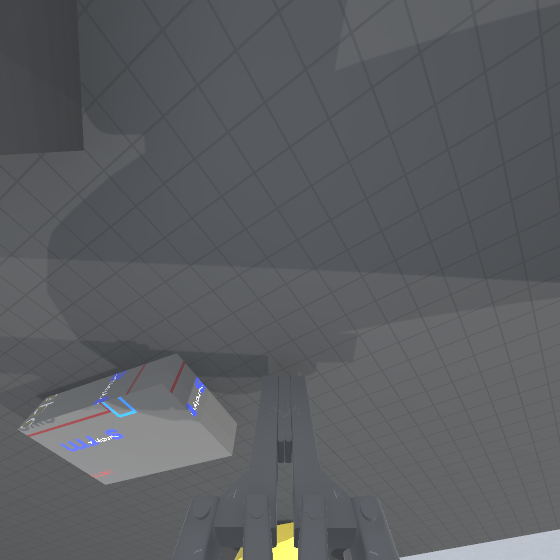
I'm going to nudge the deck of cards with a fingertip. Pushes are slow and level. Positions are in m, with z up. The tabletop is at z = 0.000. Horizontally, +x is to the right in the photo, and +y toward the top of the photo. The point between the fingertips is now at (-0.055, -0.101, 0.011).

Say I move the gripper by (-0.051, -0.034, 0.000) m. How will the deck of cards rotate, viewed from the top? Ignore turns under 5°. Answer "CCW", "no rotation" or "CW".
CW

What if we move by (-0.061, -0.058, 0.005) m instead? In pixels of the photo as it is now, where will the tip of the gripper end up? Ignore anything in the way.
(171, 465)

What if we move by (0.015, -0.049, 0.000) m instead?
(310, 447)

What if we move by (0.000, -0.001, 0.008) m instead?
(284, 405)

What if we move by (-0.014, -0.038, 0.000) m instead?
(256, 436)
